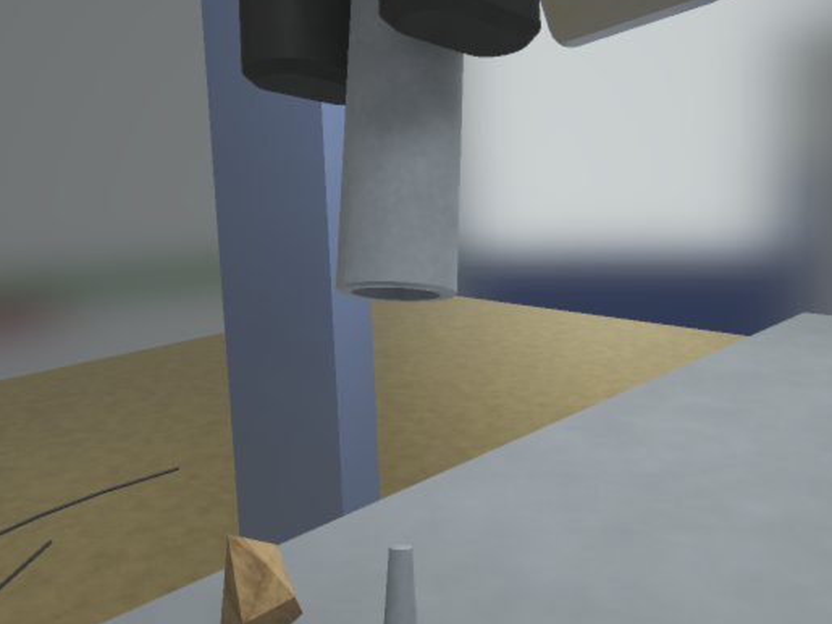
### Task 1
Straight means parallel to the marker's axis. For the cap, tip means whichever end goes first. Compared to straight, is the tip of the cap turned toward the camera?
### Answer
Yes
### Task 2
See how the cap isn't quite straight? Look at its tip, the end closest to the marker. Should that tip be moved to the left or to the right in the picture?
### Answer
Right
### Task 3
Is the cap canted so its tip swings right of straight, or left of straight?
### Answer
Left
